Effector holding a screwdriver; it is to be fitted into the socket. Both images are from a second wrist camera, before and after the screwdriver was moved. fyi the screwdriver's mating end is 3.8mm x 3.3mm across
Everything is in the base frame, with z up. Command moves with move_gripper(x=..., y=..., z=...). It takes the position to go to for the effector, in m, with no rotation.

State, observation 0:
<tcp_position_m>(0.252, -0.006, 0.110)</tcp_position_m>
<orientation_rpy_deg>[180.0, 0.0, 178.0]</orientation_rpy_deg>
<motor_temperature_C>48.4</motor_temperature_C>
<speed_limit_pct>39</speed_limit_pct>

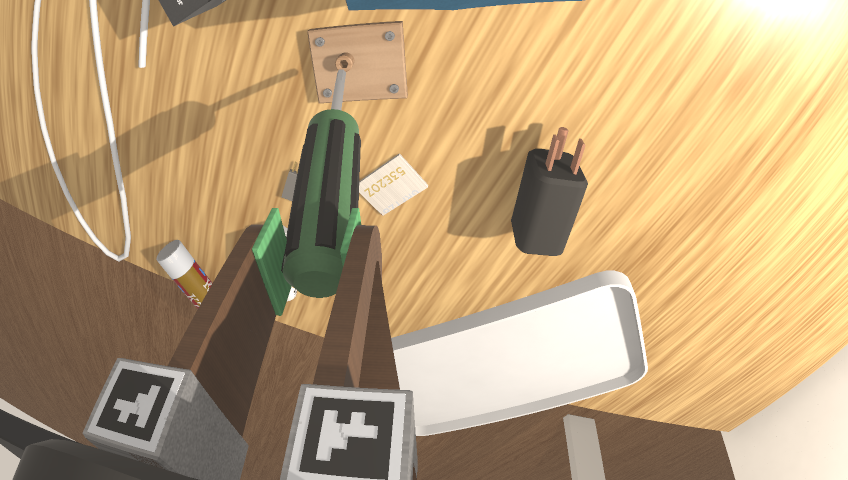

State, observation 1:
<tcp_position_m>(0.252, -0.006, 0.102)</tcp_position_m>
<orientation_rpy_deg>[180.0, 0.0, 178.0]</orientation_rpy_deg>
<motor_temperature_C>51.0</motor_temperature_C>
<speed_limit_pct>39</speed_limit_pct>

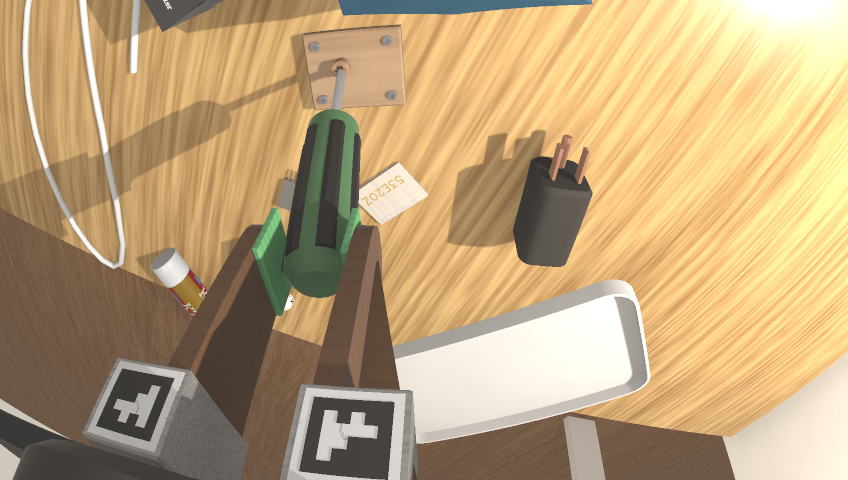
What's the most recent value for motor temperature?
51.0 C
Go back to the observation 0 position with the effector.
move_gripper(x=0.252, y=-0.006, z=0.110)
